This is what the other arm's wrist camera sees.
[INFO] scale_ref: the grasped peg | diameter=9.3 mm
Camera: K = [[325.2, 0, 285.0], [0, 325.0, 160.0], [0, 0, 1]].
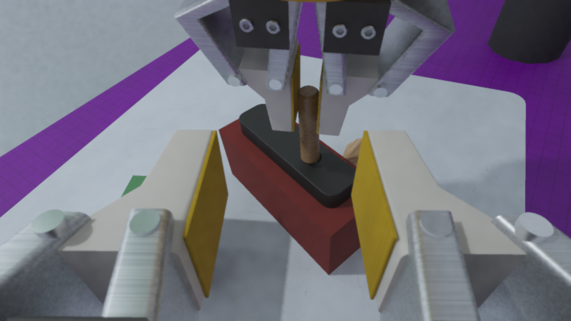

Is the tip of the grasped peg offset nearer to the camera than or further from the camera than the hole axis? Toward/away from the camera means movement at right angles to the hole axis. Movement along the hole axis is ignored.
nearer

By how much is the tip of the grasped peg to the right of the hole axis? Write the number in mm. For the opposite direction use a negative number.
-0.7

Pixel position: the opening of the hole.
[311, 157]

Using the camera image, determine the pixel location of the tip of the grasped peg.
[310, 157]

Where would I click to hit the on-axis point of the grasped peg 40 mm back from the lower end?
[307, 92]

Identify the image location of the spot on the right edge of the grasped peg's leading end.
[317, 157]

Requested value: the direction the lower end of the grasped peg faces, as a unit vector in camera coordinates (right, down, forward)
[0.08, 0.67, 0.74]

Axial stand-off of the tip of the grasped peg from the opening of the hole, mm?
2.9 mm

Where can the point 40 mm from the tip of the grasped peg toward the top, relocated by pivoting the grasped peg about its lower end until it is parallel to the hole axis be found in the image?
[307, 92]

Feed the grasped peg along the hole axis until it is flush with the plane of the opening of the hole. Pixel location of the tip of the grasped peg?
[310, 161]
